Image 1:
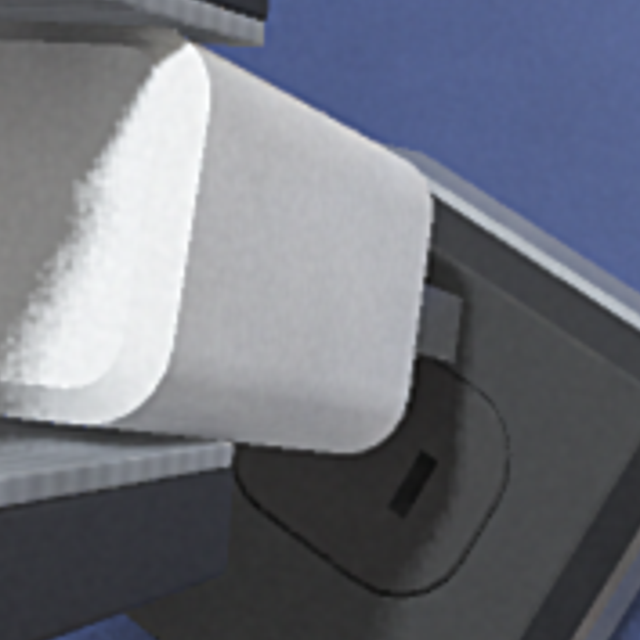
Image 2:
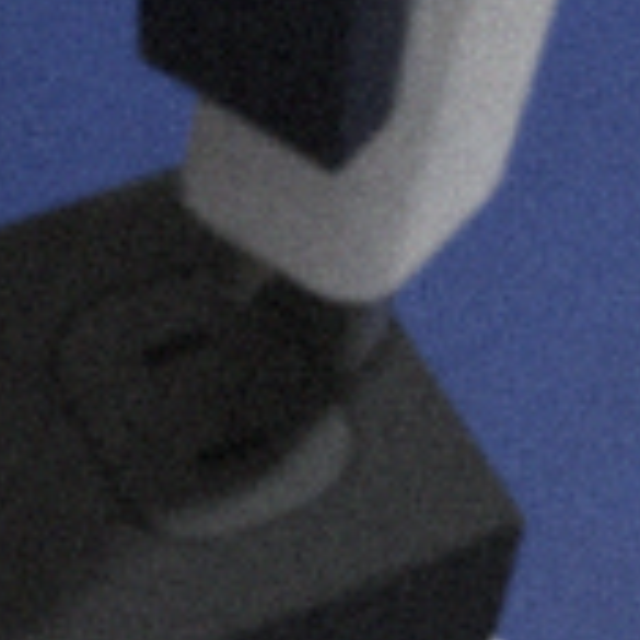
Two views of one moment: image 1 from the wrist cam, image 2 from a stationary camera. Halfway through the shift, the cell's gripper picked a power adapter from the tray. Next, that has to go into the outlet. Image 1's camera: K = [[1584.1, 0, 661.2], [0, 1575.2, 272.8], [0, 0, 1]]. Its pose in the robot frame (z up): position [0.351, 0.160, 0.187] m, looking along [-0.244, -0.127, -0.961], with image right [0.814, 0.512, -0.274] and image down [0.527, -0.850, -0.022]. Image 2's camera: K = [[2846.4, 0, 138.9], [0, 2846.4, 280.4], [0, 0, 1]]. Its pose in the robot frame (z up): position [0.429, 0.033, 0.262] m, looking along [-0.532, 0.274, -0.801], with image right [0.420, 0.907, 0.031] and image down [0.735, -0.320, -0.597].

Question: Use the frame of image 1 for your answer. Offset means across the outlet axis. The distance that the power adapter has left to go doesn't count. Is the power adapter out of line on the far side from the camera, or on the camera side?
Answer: On the camera side, 5 mm.

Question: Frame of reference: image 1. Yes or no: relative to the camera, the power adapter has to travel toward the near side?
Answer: No

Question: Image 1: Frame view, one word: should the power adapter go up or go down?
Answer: down

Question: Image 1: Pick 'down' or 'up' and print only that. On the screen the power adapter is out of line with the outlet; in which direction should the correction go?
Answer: down

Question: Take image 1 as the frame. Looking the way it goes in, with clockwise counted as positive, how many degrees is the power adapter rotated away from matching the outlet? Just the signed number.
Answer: -28

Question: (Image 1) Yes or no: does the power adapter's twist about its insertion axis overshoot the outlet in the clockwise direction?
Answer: No

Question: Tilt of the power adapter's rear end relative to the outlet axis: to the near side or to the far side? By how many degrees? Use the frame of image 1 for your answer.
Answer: near side, 2 degrees

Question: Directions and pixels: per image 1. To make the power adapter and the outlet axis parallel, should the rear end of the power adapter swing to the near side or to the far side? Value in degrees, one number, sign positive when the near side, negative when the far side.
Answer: -2
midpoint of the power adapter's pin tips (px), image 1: (394, 324)
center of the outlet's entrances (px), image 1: (364, 450)
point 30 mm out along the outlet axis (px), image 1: (201, 480)
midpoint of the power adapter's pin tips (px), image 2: (305, 320)
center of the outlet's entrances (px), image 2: (202, 398)
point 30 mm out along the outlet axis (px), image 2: (219, 202)
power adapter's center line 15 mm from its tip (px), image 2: (332, 213)
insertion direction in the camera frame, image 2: [-0.03, 0.60, 0.80]
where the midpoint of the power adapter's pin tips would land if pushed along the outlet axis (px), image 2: (304, 324)
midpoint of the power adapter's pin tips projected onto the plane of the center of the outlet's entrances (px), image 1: (397, 324)

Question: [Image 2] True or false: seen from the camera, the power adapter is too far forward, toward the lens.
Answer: False

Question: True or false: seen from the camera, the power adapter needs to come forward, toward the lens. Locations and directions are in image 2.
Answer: True

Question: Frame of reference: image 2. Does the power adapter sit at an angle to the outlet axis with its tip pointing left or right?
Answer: left

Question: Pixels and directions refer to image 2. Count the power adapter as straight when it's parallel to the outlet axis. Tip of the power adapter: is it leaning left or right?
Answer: Left.
